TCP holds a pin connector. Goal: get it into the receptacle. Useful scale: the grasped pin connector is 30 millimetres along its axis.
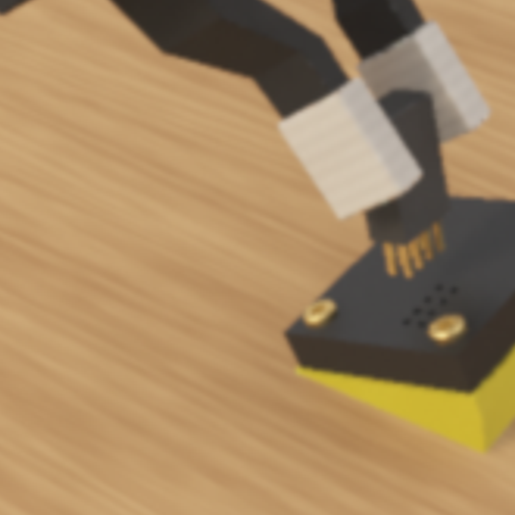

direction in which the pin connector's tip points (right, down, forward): [0.10, 0.84, 0.53]
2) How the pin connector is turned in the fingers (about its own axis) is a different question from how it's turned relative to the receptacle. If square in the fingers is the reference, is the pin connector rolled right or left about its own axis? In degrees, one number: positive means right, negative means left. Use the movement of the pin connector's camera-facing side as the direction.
0
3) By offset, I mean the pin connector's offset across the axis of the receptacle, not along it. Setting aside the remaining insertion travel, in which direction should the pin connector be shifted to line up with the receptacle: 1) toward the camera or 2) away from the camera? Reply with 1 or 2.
1
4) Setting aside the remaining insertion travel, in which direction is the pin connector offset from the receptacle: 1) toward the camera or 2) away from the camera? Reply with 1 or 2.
2
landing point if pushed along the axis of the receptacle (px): [427, 285]
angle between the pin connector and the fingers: 26°
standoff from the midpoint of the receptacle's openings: 5 mm
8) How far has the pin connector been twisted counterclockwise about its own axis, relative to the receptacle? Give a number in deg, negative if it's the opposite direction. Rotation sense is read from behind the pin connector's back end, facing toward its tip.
4
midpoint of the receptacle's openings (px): [430, 305]
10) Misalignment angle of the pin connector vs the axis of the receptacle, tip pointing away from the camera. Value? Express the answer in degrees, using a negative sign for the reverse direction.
-3
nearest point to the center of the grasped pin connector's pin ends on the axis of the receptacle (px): [420, 281]
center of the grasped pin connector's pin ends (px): [417, 261]
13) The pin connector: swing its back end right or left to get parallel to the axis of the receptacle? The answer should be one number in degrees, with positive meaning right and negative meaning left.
-11
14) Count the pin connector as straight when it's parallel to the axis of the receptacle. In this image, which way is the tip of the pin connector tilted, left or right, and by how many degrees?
Left, 11 degrees
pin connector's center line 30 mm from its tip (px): [389, 106]
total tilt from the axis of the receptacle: 11°
